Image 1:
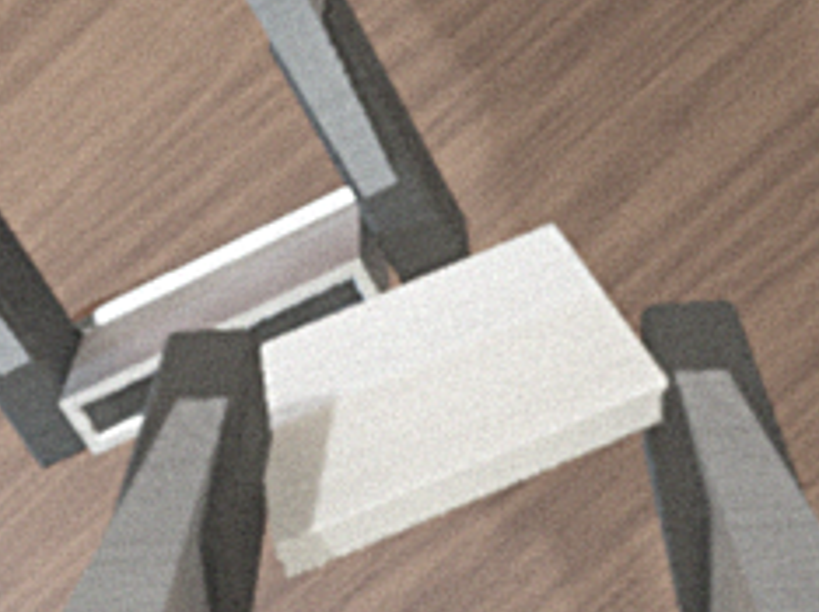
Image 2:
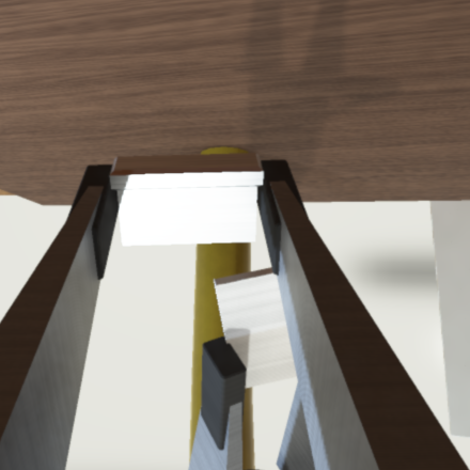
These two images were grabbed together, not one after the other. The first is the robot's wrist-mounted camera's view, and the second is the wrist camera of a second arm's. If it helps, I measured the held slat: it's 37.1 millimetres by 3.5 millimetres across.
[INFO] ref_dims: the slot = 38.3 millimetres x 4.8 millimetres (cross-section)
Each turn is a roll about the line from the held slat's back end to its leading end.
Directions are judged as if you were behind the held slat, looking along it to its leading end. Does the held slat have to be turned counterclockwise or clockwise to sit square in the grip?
clockwise
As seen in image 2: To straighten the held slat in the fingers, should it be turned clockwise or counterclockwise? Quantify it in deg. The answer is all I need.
18 degrees counterclockwise
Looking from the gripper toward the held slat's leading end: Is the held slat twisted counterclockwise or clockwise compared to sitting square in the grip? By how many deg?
18 degrees counterclockwise
